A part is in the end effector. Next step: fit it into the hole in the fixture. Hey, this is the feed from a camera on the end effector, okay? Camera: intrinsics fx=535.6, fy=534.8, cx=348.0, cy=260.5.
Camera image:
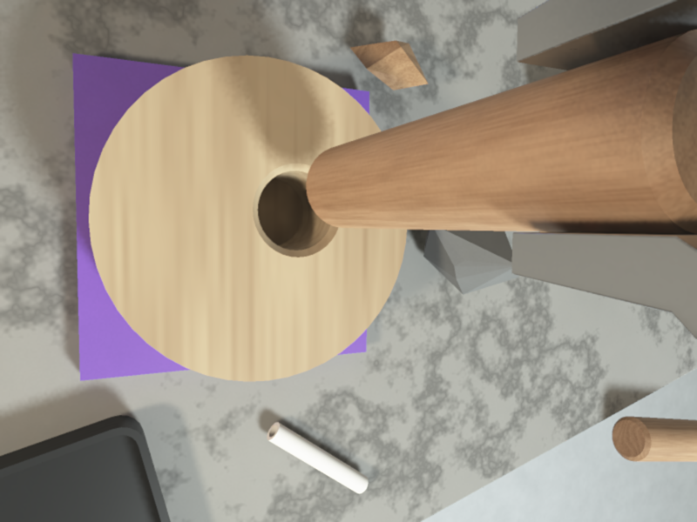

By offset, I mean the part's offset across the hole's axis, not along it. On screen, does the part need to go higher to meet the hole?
No

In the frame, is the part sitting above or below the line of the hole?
Above

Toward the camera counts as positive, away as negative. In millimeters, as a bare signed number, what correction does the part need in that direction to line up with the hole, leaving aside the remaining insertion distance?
8.2

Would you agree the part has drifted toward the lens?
No
